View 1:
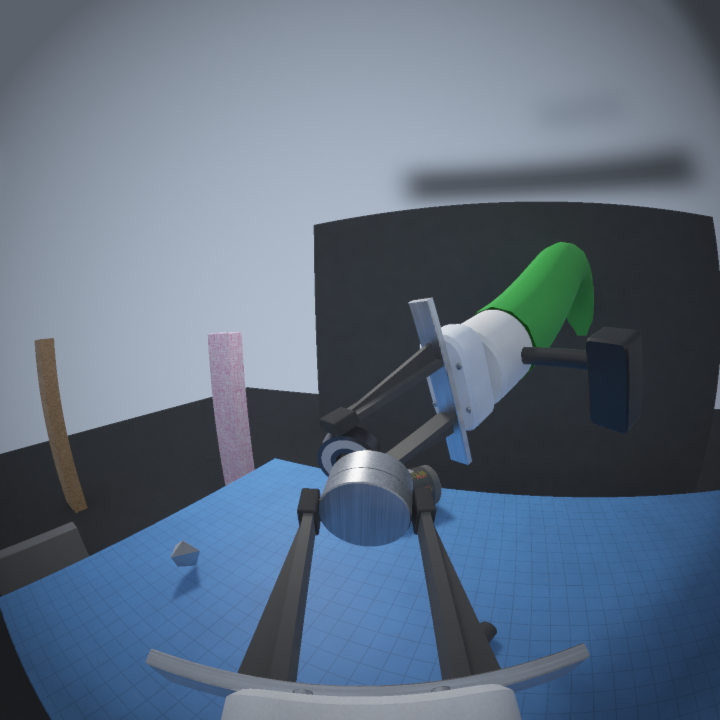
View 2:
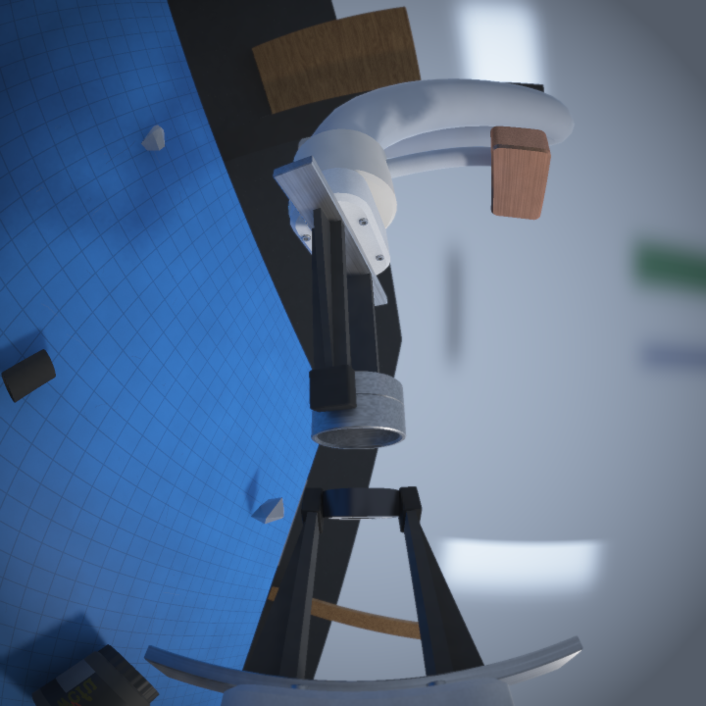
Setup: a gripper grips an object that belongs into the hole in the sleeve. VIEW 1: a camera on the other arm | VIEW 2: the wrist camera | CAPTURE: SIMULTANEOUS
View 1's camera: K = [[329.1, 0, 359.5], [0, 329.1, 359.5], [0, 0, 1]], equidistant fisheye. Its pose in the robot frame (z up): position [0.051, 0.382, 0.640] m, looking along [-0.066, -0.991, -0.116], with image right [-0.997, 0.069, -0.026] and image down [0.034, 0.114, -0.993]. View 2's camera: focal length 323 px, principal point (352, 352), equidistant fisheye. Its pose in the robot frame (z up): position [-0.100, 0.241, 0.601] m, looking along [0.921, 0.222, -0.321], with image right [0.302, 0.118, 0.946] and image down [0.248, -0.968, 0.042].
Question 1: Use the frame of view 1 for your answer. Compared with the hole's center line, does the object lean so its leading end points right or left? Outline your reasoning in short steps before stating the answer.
Leading end at (347, 462)
10 mm back along its center line: (351, 452)
If it were straight, that would be at (350, 452)
The difference has a component of 0.7 px right
At about 1.69 px/mm, that's 0.7 / 1.69 = 0.4 mm
Its rear end leans asin(0.4 / 10) = 2° that way, so its leading end points left
So: left
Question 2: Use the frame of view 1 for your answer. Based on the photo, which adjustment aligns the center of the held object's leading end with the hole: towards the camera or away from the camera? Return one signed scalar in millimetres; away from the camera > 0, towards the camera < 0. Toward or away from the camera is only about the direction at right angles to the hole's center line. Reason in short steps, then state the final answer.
View 1: leading end at (347, 462), hole at (370, 484)
View 2: leading end at (361, 492), hole at (358, 439)
Let g be the gap along the axis, d the offset away from view 1's camera, and s the offset to the right in view 1
s ≈ -15.0 mm
In view 1 it looks 9.6 mm out along the axis: 0.65 g - 0.76 d - 0.05 s = 9.6
In view 2 it looks 25.6 mm out along the axis: 0.97 g + 0.11 d - 0.2 s = 25.6
Solving: g = 22.4 mm, d = 7.5 mm
So: -7.5
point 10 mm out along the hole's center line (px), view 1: (373, 472)
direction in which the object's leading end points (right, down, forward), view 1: [-0.20, 0.32, -0.93]
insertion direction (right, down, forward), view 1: [-0.15, 0.31, -0.94]
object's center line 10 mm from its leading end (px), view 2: (361, 513)
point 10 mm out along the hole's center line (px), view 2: (358, 461)
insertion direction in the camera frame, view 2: [-0.01, -0.88, 0.48]
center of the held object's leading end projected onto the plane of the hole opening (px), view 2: (360, 447)
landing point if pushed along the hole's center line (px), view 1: (339, 487)
